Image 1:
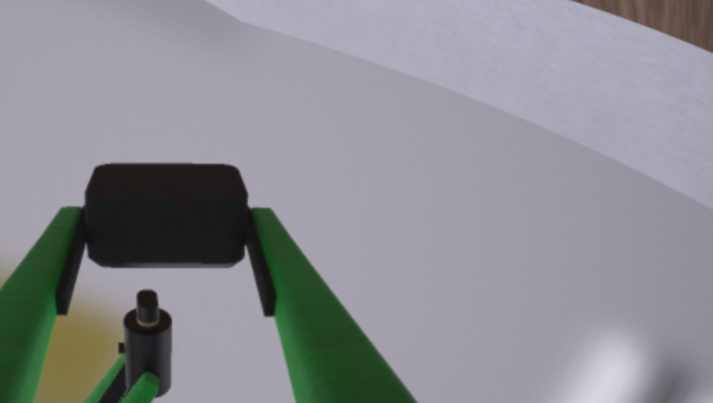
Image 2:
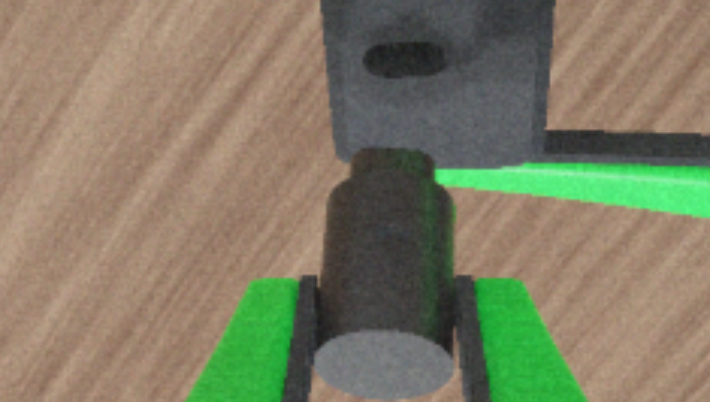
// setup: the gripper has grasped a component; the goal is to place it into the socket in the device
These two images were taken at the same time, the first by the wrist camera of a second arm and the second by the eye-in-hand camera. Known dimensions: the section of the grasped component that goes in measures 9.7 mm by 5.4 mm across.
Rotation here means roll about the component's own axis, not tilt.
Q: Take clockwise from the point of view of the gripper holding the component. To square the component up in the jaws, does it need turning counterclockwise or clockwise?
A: counterclockwise
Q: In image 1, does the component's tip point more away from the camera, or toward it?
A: toward
